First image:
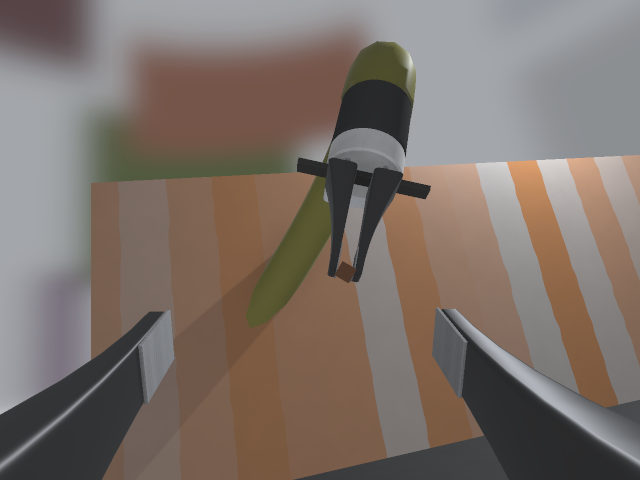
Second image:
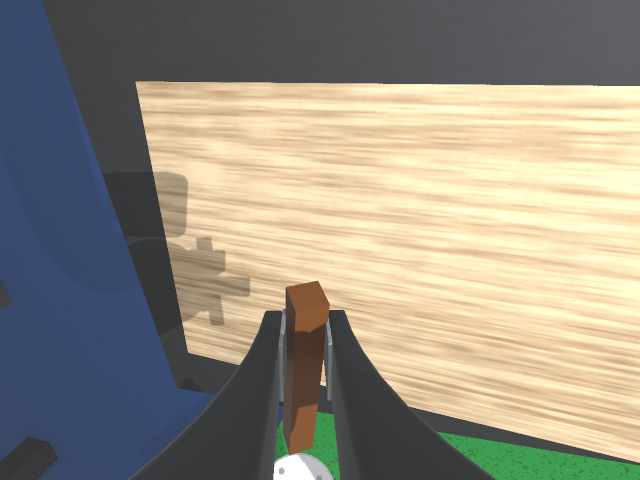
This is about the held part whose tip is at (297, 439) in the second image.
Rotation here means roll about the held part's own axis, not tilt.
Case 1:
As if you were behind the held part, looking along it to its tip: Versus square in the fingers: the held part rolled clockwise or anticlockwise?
anticlockwise

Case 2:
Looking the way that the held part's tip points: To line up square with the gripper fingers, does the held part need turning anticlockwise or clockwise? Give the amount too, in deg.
clockwise, 18°
